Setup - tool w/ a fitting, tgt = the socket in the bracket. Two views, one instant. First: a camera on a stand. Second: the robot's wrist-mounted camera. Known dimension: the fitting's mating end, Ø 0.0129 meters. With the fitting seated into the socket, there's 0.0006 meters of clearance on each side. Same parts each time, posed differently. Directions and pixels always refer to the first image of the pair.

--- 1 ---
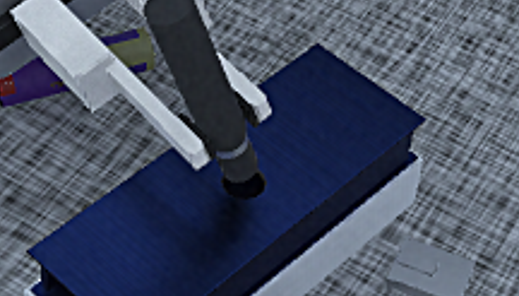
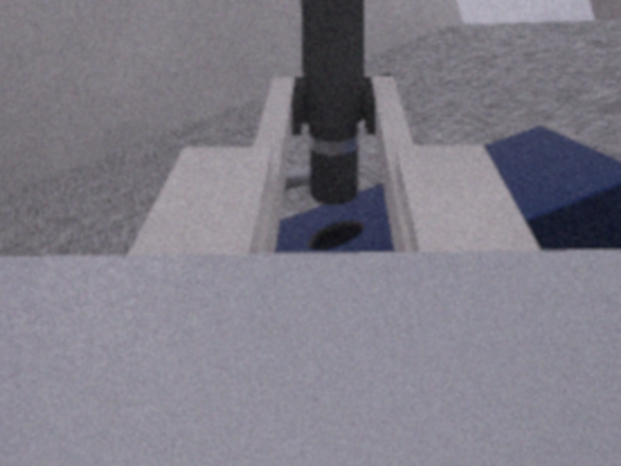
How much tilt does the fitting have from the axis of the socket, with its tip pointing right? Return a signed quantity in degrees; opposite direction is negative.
17.9
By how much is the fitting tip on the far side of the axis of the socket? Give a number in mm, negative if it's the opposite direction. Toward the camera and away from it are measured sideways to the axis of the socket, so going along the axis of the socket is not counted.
-2
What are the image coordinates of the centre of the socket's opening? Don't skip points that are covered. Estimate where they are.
(243, 181)
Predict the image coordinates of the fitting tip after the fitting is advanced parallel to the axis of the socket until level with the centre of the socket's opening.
(239, 186)
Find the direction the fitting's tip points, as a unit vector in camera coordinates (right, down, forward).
[0.26, 0.64, 0.72]

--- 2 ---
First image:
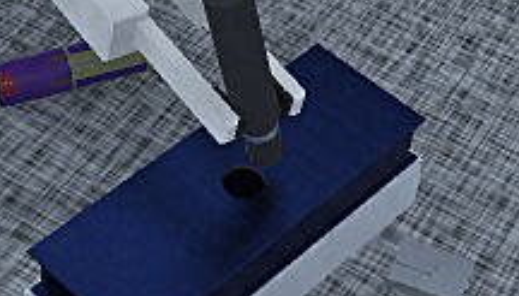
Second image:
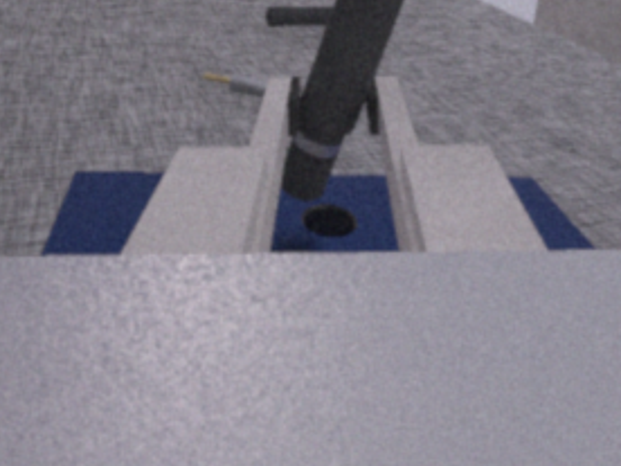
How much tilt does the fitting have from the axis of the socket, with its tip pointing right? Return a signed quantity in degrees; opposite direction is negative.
11.8
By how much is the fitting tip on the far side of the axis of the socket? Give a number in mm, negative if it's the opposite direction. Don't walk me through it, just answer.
6
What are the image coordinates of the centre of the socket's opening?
(243, 181)
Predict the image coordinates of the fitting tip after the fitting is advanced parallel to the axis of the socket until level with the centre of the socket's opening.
(264, 170)
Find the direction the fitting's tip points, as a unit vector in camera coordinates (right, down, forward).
[0.16, 0.65, 0.74]

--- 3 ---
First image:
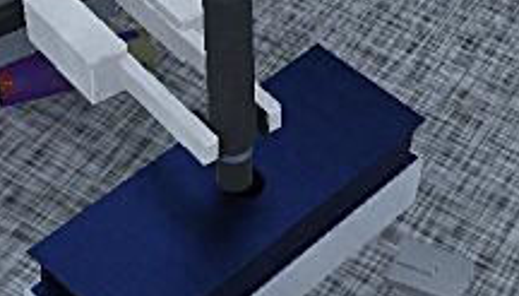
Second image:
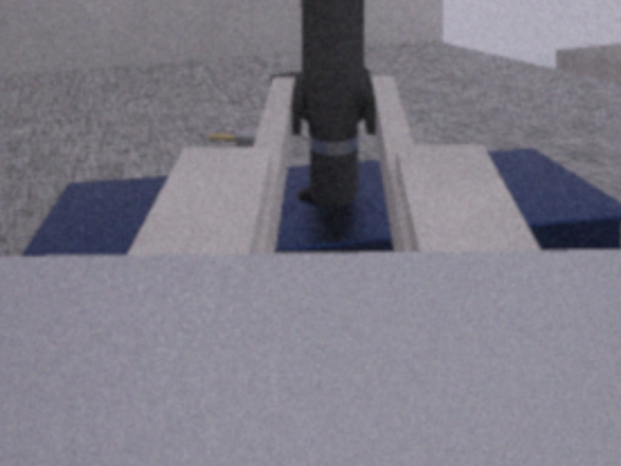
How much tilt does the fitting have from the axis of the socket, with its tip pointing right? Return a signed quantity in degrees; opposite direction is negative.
4.8
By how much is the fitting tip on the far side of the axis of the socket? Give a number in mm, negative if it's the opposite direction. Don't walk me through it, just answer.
0
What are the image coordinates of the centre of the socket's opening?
(243, 181)
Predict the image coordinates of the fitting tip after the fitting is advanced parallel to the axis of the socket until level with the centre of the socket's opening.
(234, 181)
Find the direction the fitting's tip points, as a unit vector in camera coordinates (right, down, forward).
[0.03, 0.77, 0.63]

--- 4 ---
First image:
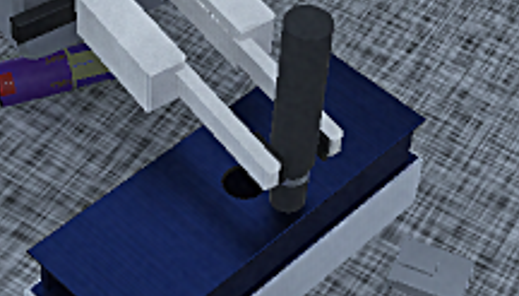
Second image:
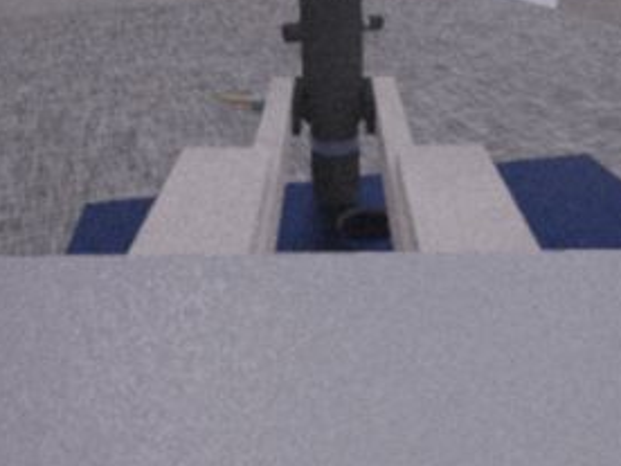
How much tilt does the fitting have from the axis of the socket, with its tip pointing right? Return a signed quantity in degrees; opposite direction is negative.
-0.2
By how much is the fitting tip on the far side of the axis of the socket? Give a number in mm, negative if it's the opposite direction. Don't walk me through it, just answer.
-6
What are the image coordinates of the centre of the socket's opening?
(243, 181)
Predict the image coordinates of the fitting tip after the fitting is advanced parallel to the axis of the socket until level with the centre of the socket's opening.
(287, 199)
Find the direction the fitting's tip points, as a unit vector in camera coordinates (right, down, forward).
[-0.06, 0.72, 0.69]

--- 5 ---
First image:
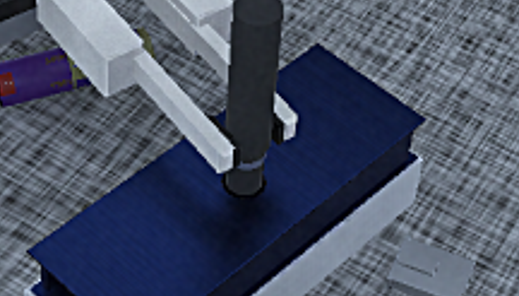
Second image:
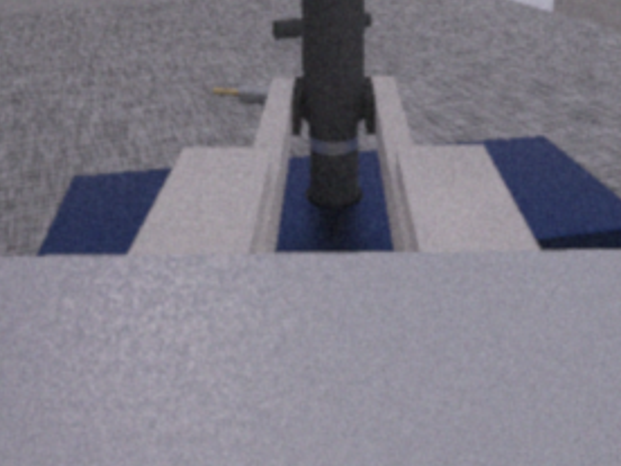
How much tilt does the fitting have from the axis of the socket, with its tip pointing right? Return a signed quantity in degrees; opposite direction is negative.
0.0
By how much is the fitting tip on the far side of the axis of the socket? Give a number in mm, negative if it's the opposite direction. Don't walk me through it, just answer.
0
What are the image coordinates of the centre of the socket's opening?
(243, 181)
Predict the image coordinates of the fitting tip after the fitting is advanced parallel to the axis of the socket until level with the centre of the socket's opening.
(243, 181)
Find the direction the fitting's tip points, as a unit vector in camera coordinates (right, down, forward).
[-0.05, 0.71, 0.71]

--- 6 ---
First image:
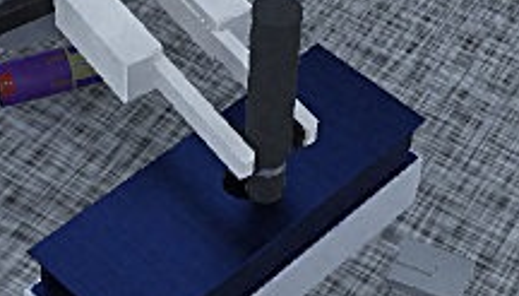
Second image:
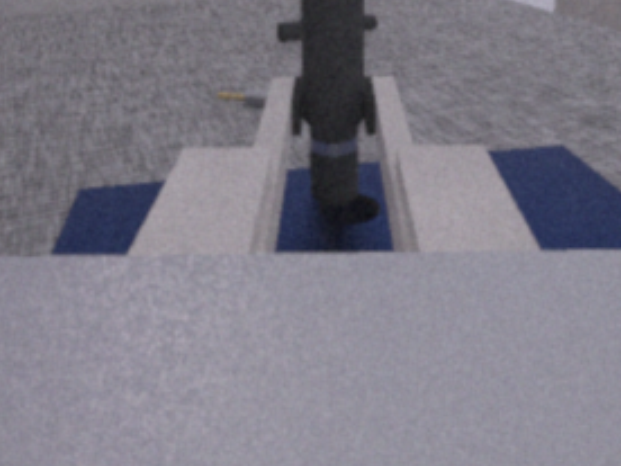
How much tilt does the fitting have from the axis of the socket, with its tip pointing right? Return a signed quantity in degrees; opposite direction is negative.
1.2
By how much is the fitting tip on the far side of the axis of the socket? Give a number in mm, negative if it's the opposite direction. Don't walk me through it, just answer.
-3
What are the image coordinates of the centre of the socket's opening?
(243, 181)
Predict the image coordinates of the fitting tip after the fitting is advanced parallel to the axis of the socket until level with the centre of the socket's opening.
(265, 190)
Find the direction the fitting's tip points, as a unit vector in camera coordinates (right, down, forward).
[-0.03, 0.73, 0.68]
